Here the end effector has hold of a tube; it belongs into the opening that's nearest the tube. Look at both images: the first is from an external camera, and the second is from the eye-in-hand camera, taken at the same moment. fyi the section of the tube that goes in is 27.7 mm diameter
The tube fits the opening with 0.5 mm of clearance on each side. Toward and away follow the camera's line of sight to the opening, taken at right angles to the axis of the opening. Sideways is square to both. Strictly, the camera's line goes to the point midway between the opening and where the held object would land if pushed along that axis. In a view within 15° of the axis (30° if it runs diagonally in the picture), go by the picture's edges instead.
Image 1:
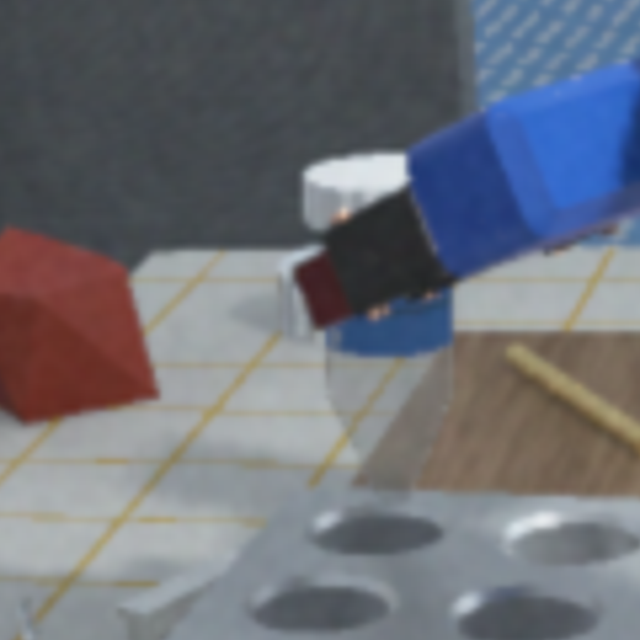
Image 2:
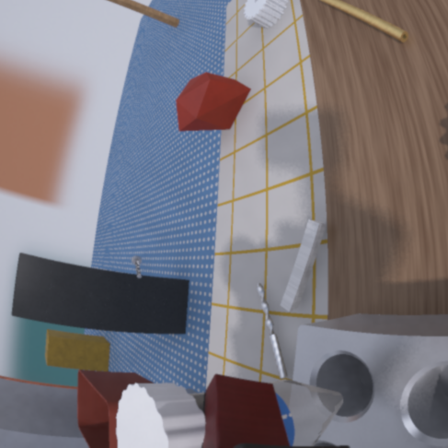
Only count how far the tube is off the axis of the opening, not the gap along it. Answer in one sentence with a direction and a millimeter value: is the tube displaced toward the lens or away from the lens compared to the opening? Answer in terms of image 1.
It is displaced 3.2 mm toward the lens.
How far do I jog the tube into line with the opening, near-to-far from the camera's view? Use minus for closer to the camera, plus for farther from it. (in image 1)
+3.2 mm
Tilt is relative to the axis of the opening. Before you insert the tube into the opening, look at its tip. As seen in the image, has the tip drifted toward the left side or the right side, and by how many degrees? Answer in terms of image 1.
The left side, 2 degrees
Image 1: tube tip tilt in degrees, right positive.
-2
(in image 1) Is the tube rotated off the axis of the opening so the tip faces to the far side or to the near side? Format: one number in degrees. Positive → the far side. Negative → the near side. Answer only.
-2
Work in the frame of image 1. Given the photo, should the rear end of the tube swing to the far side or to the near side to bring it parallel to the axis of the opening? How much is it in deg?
2 degrees to the near side
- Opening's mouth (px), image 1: [378, 528]
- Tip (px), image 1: [393, 499]
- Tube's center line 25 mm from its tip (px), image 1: [390, 391]
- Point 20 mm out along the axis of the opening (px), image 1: [372, 444]
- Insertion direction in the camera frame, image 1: [0.10, 0.95, 0.29]
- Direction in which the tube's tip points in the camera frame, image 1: [0.06, 0.96, 0.27]
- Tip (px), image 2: [335, 399]
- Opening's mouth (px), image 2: [339, 387]
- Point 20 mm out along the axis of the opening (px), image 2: [304, 400]
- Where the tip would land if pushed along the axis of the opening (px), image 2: [348, 393]
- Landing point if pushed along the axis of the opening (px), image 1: [395, 532]
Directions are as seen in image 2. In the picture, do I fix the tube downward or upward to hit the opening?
Fix it upward in the picture.
